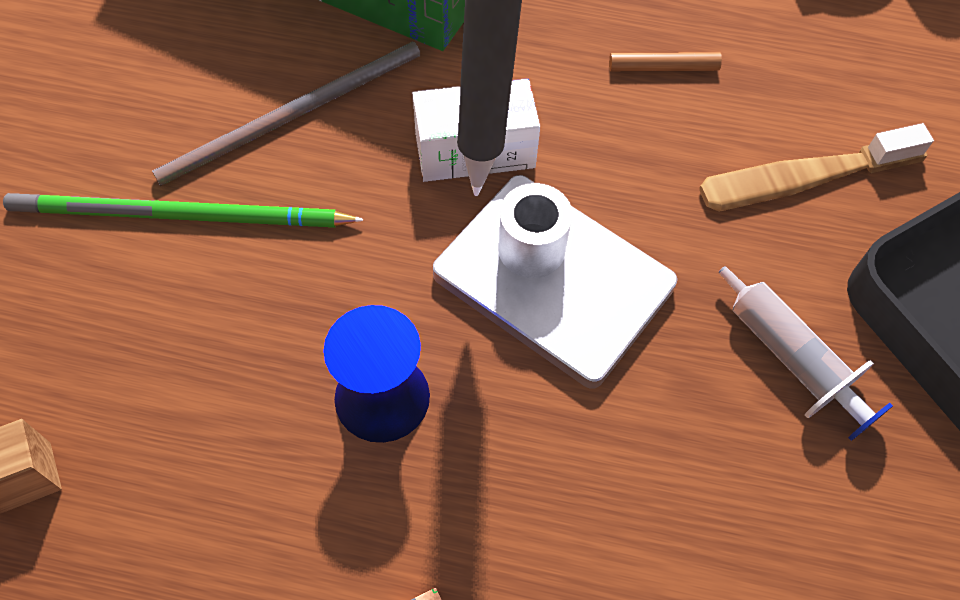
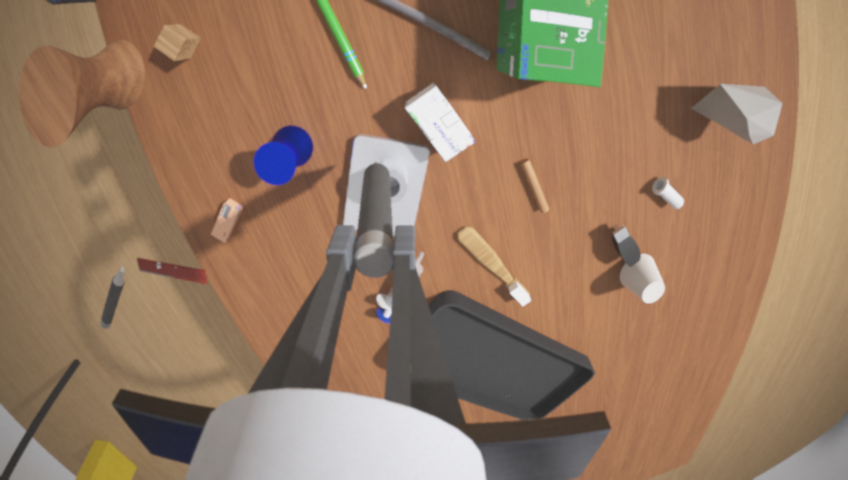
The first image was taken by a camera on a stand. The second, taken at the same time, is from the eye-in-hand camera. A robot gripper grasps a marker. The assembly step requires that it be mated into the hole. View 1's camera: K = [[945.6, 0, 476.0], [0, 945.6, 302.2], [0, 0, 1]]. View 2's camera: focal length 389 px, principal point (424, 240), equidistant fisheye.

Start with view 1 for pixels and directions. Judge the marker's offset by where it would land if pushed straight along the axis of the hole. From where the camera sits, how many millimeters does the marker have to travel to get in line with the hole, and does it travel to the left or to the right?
22 mm, to the right
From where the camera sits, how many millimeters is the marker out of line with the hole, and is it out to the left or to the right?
22 mm, to the left
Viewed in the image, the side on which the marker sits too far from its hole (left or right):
Left
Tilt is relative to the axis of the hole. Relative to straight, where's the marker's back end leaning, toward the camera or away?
It's leaning away from the camera.
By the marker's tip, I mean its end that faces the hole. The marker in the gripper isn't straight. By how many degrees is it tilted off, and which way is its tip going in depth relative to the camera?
4°, tip toward the camera
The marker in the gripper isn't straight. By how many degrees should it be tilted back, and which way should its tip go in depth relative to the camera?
4°, tip away from the camera
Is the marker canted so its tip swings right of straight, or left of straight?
Left
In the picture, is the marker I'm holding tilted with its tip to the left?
Yes
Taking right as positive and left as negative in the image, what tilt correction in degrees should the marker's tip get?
2°
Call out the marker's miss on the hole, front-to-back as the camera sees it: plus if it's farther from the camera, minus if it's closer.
+2 mm
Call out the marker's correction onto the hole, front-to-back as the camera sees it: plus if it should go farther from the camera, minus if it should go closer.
-2 mm
